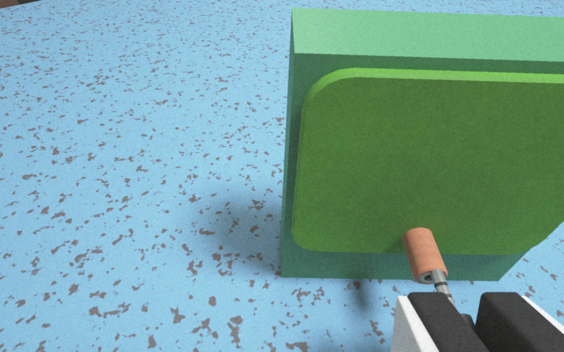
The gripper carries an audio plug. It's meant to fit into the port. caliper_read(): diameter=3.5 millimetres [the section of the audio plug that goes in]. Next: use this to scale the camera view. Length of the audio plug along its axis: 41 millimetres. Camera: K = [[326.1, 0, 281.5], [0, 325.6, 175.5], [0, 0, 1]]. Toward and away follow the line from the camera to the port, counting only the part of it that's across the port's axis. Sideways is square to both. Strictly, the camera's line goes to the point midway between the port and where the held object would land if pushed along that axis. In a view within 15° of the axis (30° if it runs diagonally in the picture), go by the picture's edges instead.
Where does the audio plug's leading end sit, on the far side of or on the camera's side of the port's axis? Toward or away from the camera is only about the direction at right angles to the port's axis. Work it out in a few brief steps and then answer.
Tip at [435, 270], port at [431, 277]
Gap along the axis ≈ 0.2 mm
Pushed straight in, it lands at [435, 270]
Its miss has a component of 6.3 px towards the camera
Scale that way ≈ 1.61 px/mm
Offset = 6.3 / 1.61 = 3.9 mm
=> camera's side
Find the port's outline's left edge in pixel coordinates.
[424, 278]
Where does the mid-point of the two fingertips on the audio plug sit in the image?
[456, 326]
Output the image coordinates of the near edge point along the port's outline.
[430, 274]
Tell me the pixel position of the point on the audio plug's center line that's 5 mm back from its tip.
[441, 287]
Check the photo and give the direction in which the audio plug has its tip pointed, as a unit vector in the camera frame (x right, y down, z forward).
[-0.02, -0.73, 0.69]
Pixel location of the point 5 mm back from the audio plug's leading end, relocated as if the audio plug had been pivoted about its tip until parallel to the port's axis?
[441, 286]
